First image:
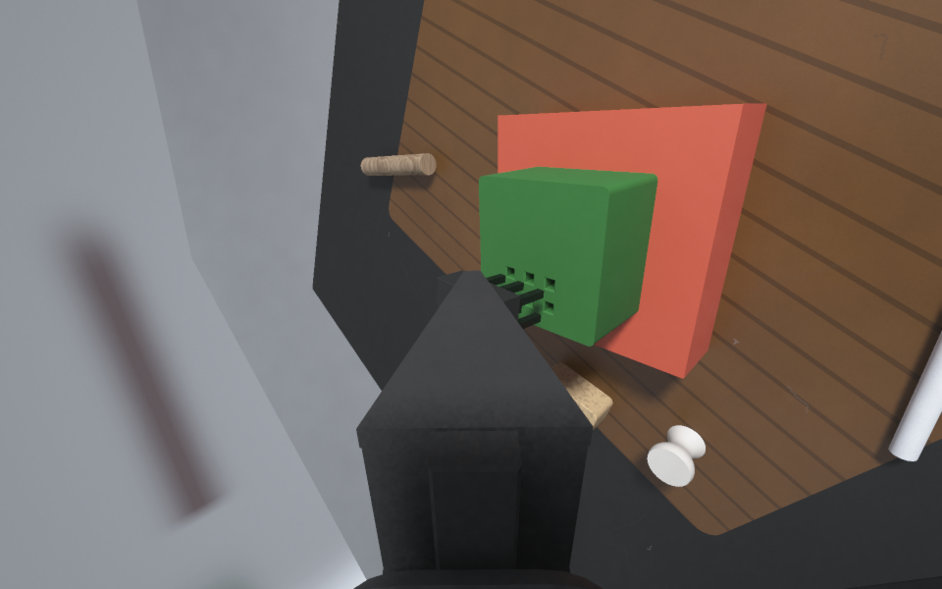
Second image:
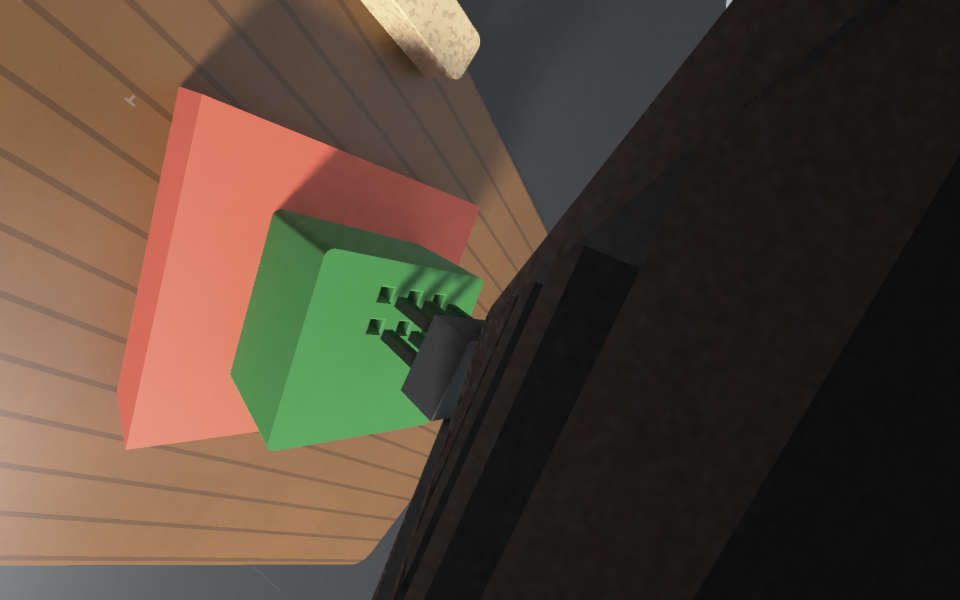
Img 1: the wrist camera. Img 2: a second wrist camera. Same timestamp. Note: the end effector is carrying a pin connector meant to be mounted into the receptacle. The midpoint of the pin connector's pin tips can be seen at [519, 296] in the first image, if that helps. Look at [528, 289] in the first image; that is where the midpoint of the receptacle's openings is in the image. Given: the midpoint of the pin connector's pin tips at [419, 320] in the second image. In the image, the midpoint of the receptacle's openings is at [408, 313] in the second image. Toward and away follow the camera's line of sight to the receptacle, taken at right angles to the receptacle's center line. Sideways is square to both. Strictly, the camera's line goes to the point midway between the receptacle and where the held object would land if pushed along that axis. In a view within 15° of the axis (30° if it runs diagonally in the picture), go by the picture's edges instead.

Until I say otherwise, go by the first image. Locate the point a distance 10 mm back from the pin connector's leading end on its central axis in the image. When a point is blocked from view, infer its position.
[505, 302]
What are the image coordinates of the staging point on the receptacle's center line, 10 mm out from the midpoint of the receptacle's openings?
[515, 296]
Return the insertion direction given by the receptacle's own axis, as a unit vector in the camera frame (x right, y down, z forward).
[0.72, -0.31, 0.63]
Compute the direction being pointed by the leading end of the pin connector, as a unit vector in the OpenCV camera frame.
[0.76, -0.24, 0.61]
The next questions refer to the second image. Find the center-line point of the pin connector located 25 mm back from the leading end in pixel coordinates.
[467, 359]
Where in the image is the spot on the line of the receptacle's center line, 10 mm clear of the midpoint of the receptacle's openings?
[424, 325]
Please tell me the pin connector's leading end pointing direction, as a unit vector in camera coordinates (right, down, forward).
[-0.68, -0.46, 0.58]
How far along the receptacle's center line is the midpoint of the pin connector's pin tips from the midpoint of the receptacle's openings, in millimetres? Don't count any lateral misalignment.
7.9 mm
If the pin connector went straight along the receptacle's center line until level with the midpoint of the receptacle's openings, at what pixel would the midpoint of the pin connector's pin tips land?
[407, 311]
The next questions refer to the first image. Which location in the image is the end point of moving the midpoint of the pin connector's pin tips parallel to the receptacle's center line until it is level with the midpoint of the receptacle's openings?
[530, 291]
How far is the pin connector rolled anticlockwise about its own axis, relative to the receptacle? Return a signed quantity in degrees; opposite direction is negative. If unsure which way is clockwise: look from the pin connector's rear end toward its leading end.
-2
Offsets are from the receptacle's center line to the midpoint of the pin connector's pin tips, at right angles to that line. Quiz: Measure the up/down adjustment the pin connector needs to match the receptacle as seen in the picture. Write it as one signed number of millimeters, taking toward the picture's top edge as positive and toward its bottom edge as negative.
+1.2 mm
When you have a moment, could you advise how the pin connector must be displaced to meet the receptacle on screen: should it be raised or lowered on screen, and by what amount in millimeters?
Raised, 1.2 mm
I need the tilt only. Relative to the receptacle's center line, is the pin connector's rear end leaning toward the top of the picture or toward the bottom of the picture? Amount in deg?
up, 5°
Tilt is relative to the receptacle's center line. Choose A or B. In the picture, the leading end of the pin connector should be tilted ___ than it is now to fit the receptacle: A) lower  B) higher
B
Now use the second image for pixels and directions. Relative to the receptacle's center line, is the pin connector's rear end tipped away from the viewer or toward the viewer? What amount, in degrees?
away, 5°
